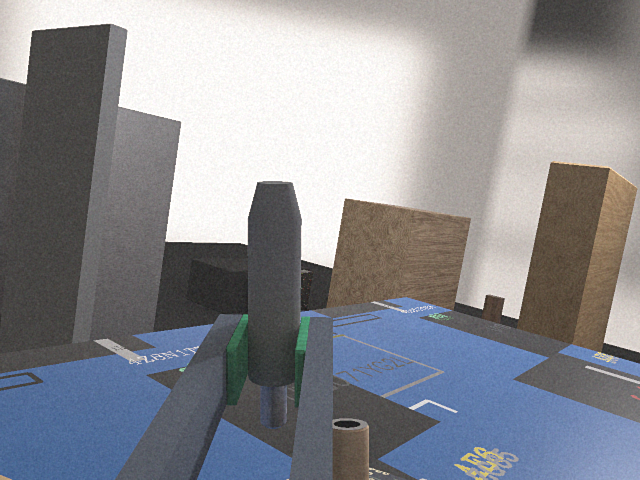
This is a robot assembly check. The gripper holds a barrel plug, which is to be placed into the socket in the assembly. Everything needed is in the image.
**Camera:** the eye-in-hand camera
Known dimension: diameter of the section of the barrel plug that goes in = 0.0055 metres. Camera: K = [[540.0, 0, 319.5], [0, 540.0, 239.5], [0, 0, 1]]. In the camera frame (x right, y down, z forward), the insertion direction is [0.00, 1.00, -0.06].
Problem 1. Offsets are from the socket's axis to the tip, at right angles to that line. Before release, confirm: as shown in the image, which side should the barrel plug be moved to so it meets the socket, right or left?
Right

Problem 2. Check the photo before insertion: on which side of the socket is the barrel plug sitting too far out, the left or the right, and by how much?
The left, 15.6 mm

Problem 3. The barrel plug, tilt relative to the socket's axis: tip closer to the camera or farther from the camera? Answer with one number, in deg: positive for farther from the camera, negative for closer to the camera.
15

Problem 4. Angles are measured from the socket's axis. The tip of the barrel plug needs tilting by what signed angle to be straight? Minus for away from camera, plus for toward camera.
+15°

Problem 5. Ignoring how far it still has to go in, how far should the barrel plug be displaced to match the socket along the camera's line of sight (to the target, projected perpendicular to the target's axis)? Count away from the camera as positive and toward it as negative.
+2.1 mm

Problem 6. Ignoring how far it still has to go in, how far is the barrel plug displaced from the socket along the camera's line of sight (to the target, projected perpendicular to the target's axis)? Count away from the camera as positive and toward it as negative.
-2.1 mm
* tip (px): (273, 424)
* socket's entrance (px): (346, 424)
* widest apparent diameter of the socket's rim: 27 px
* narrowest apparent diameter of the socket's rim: 7 px
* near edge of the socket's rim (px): (347, 428)
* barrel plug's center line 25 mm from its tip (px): (274, 310)
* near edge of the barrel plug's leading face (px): (272, 428)
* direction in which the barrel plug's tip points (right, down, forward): [-0.02, 0.98, 0.19]
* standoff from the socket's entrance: 0.6 mm
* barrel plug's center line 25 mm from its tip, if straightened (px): (274, 304)
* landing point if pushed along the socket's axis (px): (273, 427)
